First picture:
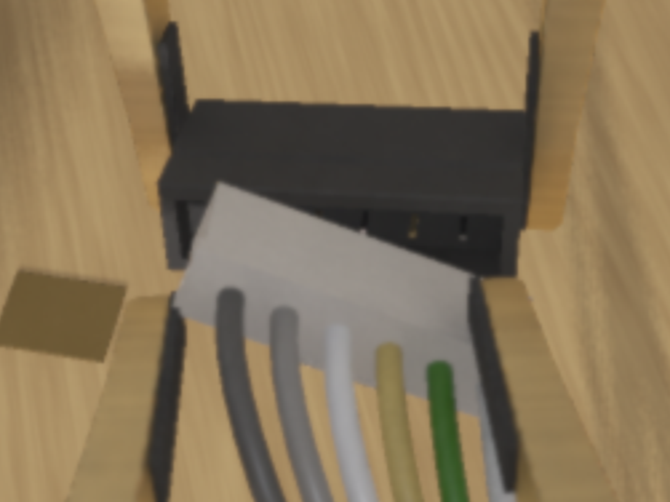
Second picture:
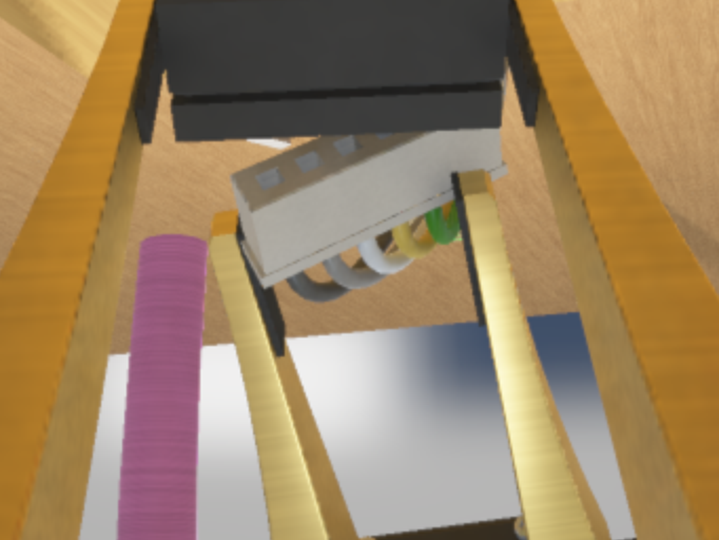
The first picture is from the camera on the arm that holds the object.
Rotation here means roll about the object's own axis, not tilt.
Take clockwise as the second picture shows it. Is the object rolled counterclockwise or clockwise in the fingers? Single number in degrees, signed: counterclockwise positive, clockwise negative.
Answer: 25
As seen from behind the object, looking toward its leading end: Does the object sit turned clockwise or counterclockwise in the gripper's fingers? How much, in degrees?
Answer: 25° clockwise
